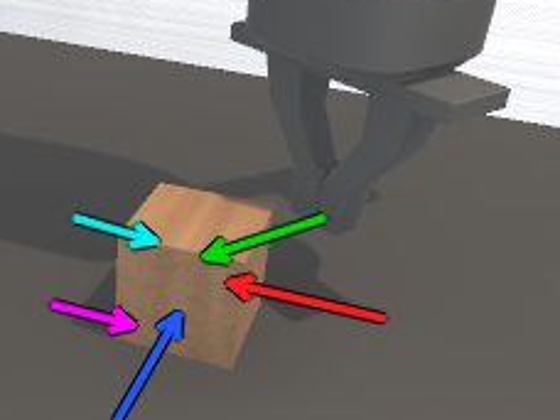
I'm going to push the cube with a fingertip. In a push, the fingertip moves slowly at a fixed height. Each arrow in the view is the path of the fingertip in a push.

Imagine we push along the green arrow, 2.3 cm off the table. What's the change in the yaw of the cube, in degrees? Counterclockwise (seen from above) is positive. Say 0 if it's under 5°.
-13
